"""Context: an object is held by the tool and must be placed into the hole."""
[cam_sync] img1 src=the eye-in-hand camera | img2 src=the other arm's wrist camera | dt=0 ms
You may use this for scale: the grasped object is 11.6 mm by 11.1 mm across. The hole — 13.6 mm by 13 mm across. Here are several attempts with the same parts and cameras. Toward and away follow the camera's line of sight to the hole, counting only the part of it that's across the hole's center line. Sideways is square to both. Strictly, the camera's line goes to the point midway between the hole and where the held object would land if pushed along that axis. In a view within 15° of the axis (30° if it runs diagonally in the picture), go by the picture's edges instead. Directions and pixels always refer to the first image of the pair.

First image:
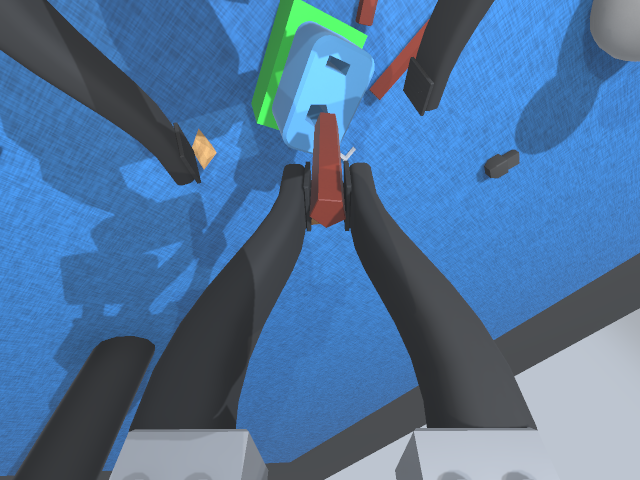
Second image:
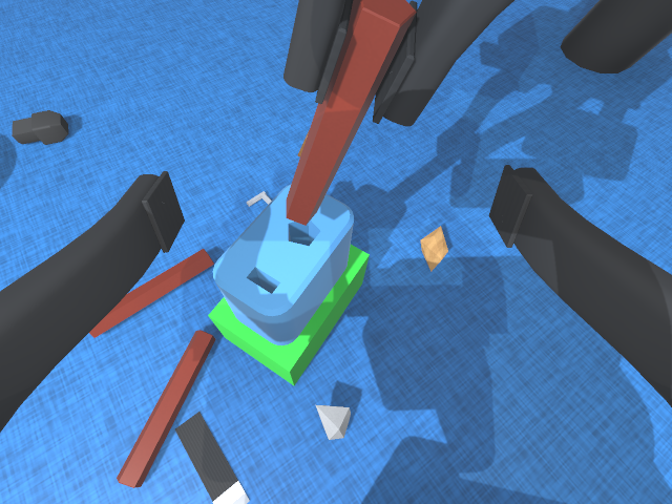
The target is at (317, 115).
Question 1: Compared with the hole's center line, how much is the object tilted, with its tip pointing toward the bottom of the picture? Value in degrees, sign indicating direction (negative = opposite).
2
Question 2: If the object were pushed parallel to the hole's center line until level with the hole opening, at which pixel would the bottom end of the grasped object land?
(317, 108)
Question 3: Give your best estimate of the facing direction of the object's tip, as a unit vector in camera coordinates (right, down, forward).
[0.00, -0.66, 0.75]

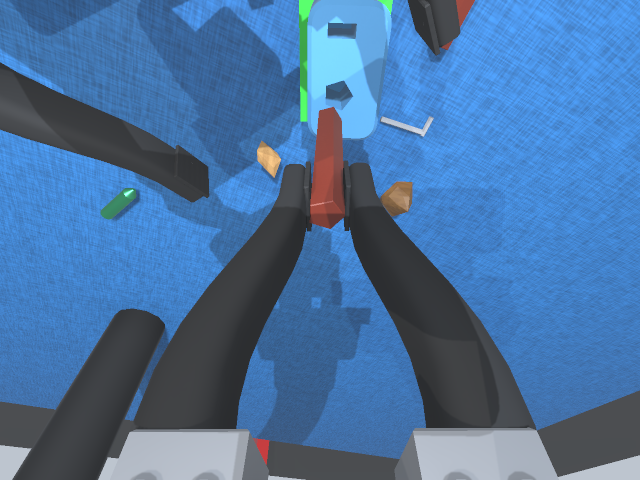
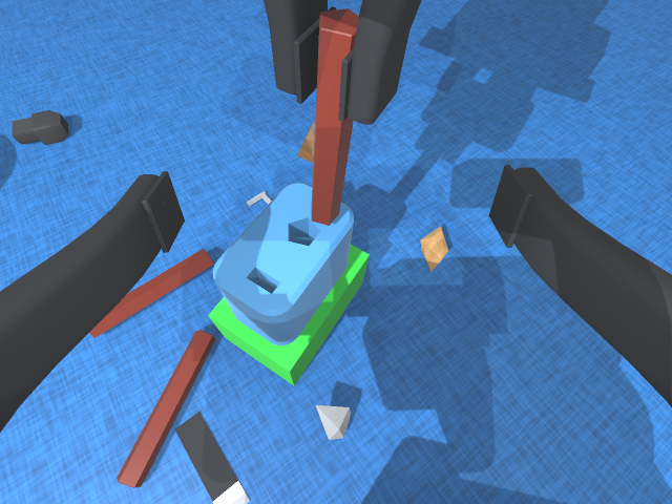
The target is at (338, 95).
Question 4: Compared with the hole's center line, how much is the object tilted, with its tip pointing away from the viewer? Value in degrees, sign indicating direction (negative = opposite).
-2
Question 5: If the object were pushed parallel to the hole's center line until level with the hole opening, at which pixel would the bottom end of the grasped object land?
(328, 115)
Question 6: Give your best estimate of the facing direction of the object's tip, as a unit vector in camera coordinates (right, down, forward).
[0.03, -0.69, 0.72]

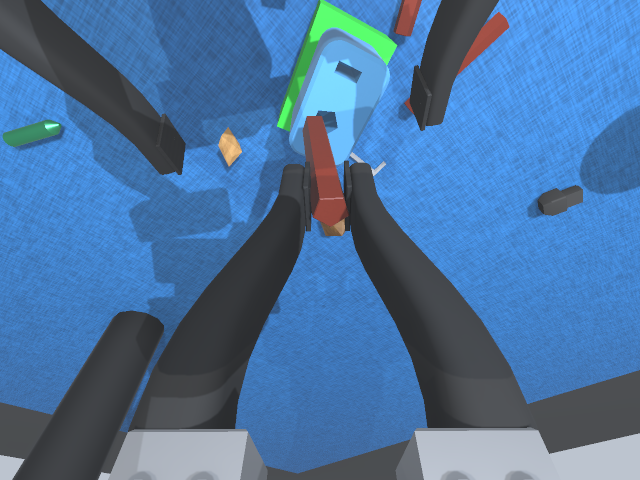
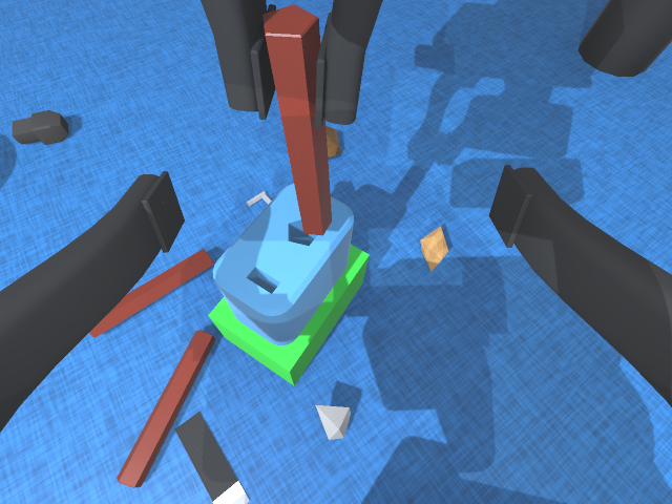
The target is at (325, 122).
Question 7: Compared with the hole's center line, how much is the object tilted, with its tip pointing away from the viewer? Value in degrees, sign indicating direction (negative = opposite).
1
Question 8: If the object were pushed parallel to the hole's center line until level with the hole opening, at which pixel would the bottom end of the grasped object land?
(314, 118)
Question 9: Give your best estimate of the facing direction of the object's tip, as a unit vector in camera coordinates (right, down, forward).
[-0.09, -0.64, 0.77]

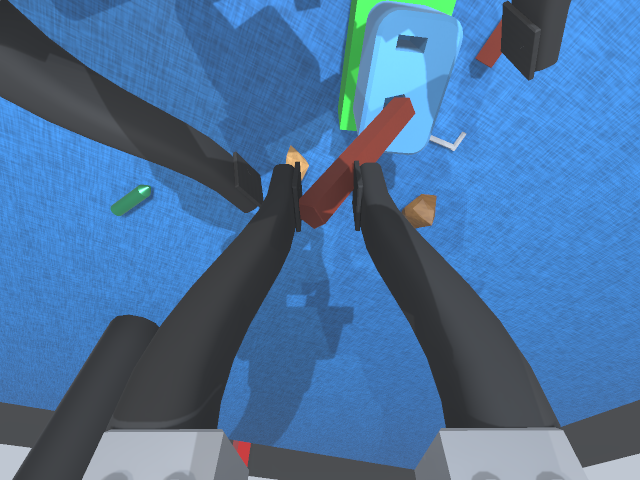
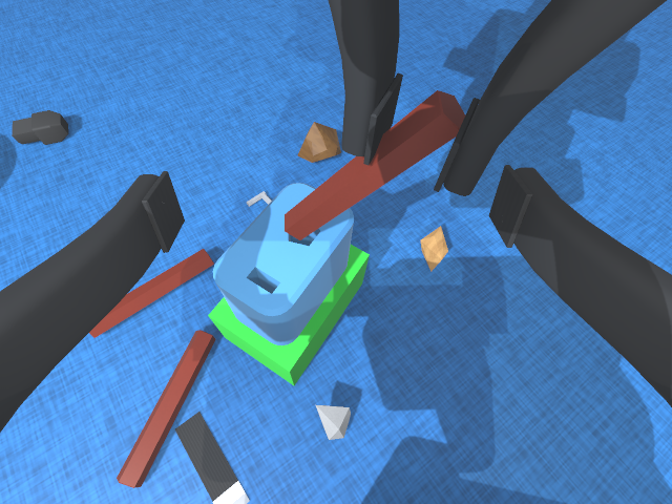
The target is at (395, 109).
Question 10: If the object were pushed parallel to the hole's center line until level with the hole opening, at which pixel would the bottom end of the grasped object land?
(400, 104)
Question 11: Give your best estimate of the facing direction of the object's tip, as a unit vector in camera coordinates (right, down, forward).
[0.54, -0.68, 0.49]

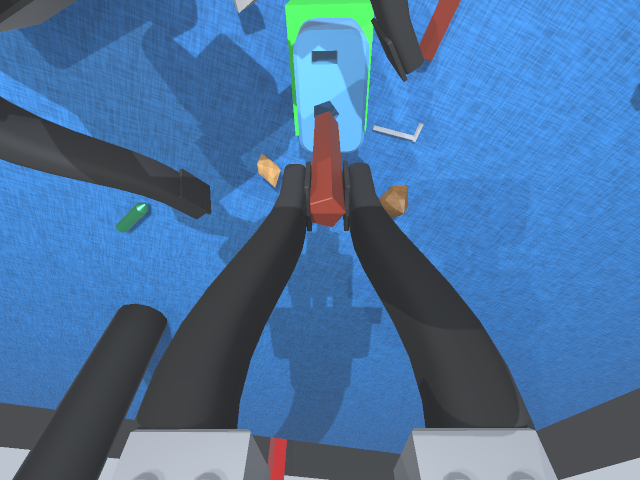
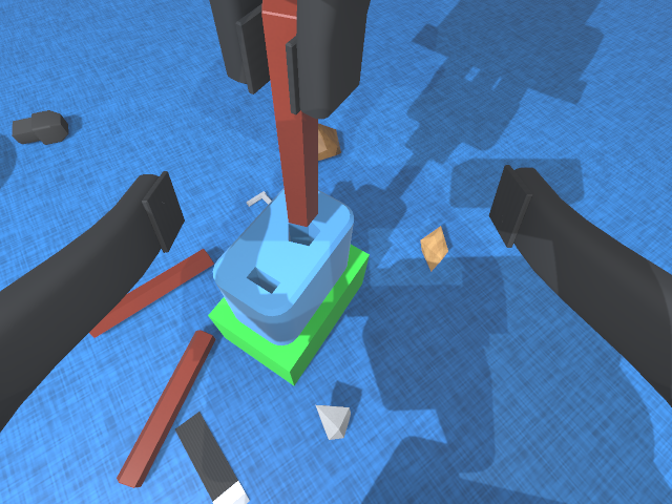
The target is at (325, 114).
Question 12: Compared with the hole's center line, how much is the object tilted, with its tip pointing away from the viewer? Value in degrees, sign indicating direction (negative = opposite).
0
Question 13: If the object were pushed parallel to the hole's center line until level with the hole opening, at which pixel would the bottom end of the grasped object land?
(325, 114)
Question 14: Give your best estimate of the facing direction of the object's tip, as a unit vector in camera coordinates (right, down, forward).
[0.00, -0.66, 0.75]

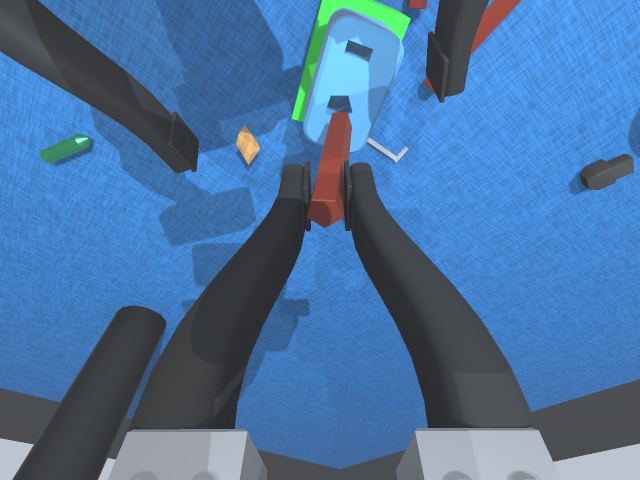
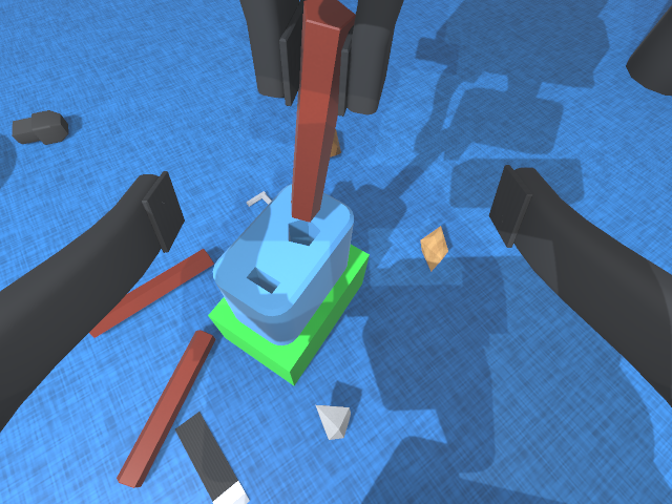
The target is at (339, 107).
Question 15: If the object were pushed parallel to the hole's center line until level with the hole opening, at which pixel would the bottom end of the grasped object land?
(339, 115)
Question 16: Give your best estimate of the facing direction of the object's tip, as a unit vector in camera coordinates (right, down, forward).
[0.11, -0.66, 0.75]
